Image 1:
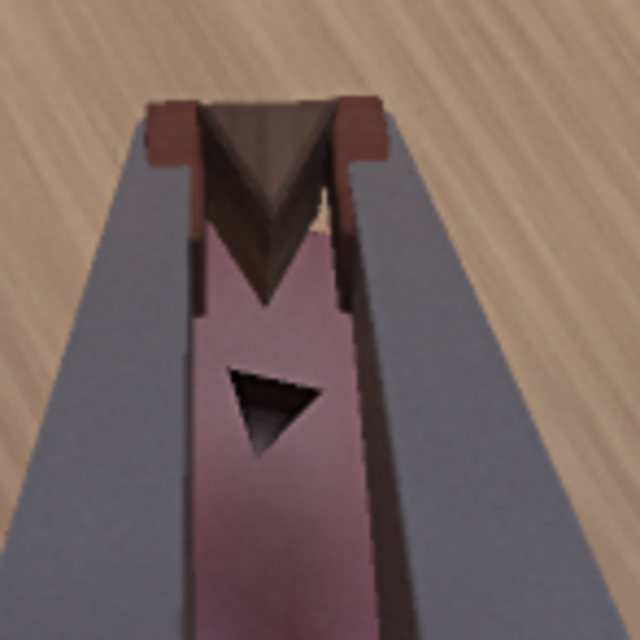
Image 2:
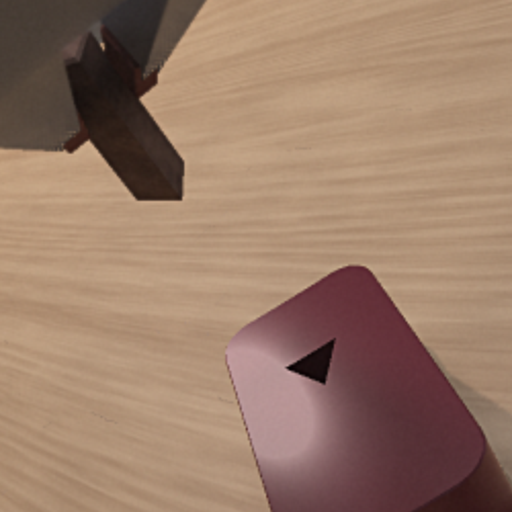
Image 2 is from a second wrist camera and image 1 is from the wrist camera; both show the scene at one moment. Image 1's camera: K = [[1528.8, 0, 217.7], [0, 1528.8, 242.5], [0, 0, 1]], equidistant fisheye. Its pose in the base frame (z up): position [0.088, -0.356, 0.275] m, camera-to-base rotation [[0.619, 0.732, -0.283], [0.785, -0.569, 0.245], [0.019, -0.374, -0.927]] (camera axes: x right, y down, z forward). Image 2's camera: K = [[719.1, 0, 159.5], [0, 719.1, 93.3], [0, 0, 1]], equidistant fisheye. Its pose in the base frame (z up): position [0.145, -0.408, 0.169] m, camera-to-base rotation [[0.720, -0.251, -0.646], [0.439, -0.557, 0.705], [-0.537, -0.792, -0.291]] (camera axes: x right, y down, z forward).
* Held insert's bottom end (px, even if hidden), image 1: (263, 246)
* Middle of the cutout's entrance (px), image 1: (269, 406)
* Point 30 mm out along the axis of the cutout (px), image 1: (279, 347)
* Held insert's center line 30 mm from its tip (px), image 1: (267, 169)
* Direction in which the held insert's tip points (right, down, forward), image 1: [0.02, 0.26, 0.97]
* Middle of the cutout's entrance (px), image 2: (314, 363)
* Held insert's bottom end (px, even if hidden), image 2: (169, 189)
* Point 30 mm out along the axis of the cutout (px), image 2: (261, 287)
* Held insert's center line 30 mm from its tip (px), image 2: (93, 87)
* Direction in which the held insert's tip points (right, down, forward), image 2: [0.52, 0.75, 0.41]
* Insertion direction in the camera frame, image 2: [0.54, 0.79, 0.29]
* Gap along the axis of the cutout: 65 mm
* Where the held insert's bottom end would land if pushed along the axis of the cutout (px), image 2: (300, 370)
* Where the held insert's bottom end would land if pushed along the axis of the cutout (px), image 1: (244, 397)
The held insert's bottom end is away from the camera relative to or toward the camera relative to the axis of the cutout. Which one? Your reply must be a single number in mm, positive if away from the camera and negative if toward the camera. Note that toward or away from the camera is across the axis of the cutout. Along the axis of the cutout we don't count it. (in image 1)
1
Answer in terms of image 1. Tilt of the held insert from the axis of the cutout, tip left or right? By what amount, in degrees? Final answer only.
Right, 1 degree
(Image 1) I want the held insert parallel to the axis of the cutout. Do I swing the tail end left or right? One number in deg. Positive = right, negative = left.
1
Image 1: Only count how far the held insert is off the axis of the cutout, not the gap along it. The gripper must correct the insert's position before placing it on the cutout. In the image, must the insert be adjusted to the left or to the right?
To the right
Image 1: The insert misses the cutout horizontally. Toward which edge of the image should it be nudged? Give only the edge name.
right
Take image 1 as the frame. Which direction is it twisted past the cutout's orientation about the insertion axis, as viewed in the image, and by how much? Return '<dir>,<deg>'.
counterclockwise,15
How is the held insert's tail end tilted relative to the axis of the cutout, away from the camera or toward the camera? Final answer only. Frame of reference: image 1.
Toward
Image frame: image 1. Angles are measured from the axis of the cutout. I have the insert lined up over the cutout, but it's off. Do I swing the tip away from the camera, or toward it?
Toward the camera.
